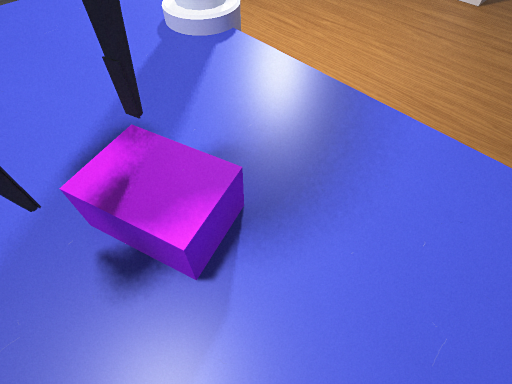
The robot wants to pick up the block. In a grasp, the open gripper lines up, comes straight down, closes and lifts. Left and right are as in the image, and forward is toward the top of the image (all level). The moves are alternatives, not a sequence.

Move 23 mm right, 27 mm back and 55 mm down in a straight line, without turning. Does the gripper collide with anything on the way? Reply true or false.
true

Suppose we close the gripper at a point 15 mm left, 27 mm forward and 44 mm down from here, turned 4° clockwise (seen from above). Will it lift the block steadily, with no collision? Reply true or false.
false

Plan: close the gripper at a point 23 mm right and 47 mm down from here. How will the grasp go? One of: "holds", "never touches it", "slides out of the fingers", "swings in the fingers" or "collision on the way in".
holds

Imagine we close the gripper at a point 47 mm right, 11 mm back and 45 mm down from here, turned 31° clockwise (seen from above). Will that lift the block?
No

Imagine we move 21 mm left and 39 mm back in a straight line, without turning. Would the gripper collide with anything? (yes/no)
no

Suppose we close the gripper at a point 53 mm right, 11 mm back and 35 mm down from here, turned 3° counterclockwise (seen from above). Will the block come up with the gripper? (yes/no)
yes

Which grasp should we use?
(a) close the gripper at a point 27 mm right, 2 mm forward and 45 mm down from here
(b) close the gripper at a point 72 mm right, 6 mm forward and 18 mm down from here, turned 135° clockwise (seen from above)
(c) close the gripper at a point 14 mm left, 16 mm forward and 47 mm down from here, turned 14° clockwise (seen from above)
(a)

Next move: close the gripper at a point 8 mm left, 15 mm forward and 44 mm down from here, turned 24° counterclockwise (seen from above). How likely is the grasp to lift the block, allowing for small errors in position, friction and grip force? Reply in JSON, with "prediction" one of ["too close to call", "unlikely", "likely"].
{"prediction": "unlikely"}

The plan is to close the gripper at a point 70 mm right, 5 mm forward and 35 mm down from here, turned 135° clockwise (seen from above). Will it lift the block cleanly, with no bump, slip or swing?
No.

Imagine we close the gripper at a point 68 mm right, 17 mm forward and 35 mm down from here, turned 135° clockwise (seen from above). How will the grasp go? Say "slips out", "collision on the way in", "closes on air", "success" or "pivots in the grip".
slips out
